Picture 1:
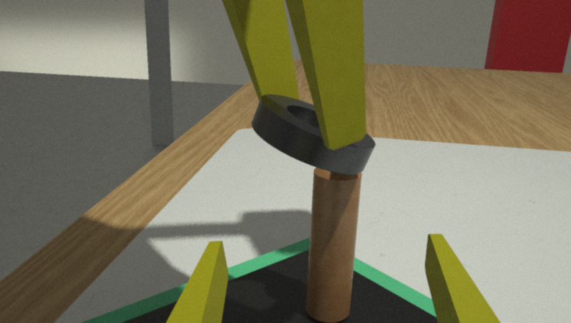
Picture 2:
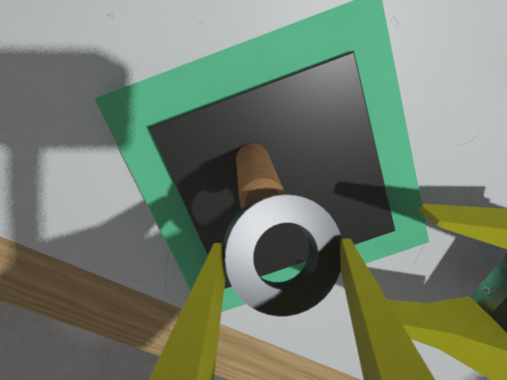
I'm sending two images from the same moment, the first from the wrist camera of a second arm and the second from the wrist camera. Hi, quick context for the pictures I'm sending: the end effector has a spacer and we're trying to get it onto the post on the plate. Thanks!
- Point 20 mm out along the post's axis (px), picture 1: (341, 113)
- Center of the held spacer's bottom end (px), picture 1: (307, 144)
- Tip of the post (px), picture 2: (263, 202)
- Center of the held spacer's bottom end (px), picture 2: (278, 250)
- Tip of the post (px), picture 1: (338, 166)
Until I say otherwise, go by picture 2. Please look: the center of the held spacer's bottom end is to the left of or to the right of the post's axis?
Right
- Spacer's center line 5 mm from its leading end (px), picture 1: (313, 131)
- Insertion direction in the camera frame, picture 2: [-0.07, -0.34, 0.94]
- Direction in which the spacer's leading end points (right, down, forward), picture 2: [-0.20, -0.03, 0.98]
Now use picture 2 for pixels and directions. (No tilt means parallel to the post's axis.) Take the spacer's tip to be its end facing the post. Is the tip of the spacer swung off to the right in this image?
No.
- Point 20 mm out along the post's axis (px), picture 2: (269, 225)
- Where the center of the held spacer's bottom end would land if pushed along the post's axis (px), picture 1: (306, 175)
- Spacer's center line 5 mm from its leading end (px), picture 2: (282, 253)
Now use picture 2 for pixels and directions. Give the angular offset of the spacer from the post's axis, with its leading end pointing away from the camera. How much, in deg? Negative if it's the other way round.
+15.6
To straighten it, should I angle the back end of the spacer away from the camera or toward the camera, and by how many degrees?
Away from the camera, 15.6 degrees
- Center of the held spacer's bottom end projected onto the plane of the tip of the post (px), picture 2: (275, 236)
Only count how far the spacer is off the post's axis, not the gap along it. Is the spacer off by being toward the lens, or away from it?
Away from the lens, 15.3 mm.
